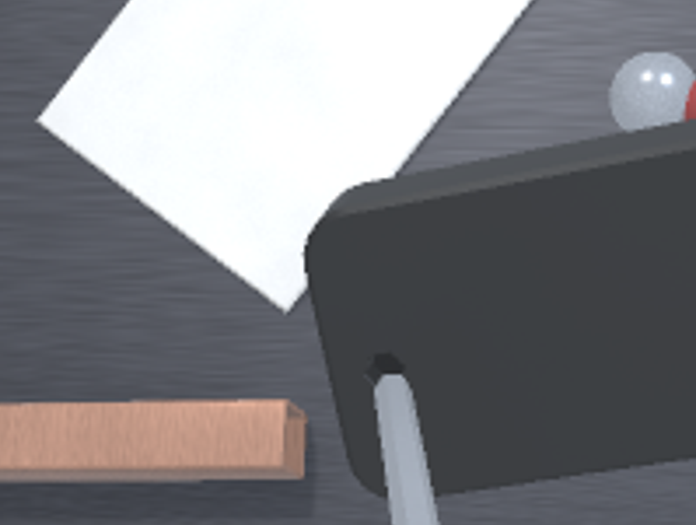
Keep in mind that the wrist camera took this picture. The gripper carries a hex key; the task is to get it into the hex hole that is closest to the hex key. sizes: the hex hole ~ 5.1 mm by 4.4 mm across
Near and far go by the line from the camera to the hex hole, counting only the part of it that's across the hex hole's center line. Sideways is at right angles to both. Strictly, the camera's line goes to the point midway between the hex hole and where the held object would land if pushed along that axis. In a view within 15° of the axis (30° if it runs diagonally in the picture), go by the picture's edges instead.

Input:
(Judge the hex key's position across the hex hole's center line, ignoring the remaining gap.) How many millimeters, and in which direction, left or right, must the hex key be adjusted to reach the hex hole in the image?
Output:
2 mm, left
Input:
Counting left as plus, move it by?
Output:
2 mm
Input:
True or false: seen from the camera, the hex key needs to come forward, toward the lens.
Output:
False
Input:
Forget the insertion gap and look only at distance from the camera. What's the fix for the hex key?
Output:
Move it away from the camera.
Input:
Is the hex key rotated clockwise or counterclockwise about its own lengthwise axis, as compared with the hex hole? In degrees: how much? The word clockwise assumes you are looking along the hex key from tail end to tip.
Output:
13° clockwise
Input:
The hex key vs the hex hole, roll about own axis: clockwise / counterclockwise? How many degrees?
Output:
13° clockwise
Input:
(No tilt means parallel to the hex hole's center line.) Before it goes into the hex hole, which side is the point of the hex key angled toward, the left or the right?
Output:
It's angled toward the left.
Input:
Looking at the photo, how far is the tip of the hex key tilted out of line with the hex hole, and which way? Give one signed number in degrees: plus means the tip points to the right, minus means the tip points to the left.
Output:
-9°
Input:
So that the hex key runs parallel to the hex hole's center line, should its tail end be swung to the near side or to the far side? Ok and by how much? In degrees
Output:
4° to the far side
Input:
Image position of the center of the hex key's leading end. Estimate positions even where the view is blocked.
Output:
(392, 389)
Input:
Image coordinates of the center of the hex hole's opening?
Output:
(384, 371)
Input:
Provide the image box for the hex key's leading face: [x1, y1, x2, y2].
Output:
[375, 373, 410, 404]
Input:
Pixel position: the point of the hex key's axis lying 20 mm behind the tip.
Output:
(401, 442)
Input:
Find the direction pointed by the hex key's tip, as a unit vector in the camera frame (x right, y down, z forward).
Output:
[-0.02, -0.37, 0.93]
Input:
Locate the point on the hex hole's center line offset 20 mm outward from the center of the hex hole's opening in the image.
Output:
(362, 421)
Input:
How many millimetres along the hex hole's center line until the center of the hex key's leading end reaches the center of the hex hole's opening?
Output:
9 mm
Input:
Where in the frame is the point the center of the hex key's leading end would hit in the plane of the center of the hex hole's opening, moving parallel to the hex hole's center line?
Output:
(401, 369)
